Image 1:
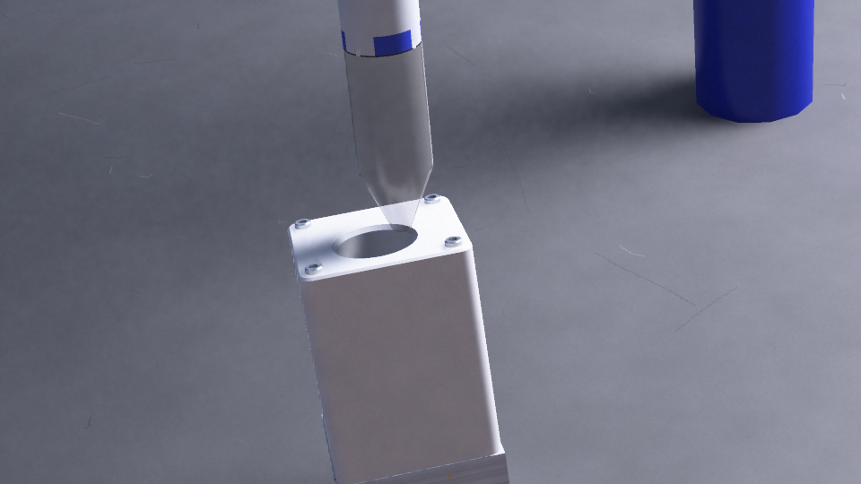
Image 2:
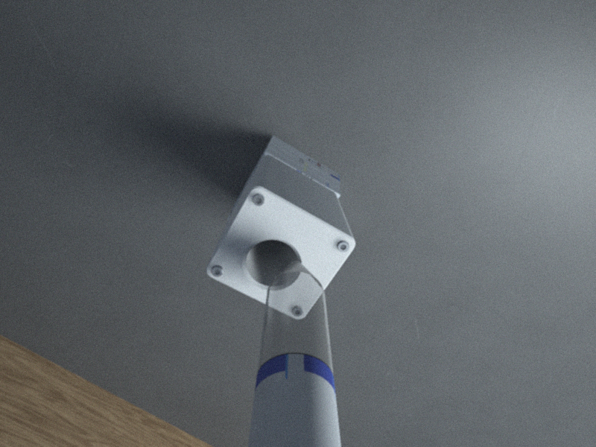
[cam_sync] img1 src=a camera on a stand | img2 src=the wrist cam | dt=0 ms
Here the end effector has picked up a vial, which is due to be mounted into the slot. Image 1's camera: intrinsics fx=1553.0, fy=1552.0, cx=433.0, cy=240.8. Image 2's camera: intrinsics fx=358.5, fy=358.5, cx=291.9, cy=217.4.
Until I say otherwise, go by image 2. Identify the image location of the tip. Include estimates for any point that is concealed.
[295, 266]
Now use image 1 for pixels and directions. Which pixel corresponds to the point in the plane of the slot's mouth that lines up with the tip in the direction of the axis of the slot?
[402, 229]
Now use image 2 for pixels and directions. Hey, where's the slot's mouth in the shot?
[272, 265]
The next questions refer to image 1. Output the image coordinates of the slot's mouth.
[374, 240]
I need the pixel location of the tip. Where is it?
[401, 227]
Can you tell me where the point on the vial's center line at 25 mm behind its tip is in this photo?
[394, 157]
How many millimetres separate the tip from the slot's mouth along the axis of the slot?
0 mm
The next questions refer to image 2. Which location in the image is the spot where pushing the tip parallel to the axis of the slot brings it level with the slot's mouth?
[295, 265]
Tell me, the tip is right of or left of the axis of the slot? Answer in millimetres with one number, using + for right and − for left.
11
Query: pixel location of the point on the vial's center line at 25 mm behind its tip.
[295, 300]
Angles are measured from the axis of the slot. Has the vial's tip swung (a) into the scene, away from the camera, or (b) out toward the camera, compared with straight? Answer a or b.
b
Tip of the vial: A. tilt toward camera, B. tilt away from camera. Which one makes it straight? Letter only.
B
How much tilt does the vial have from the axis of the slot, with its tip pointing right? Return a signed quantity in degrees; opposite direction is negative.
0.5
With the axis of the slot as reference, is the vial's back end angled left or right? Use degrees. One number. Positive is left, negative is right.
0.5
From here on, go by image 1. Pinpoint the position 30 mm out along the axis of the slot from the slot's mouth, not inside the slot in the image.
[359, 153]
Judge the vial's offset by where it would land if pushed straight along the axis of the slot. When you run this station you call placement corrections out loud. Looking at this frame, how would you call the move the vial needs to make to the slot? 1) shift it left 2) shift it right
1
